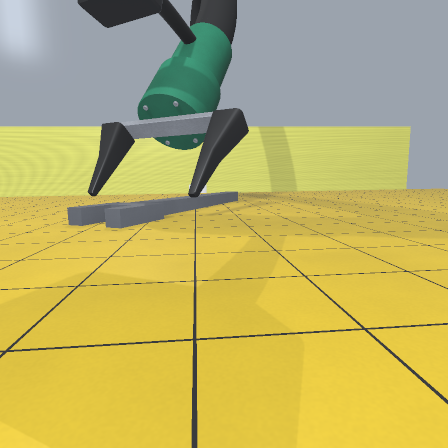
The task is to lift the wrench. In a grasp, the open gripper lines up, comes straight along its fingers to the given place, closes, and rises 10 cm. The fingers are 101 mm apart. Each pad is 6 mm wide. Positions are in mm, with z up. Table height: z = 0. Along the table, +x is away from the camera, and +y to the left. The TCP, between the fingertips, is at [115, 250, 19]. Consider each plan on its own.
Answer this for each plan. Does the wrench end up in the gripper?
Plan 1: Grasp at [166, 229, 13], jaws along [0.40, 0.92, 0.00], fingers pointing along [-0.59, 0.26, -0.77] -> Yes.
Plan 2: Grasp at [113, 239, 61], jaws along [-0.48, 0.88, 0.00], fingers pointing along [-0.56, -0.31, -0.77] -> No.
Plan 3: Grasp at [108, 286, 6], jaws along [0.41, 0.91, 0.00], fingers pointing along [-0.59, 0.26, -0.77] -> No.
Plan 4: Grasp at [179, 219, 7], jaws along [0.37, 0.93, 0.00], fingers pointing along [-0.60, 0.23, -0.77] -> Yes.
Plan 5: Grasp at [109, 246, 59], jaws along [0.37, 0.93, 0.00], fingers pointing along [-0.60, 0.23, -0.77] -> No.
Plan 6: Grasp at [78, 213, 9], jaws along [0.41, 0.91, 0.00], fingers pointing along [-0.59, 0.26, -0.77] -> No.
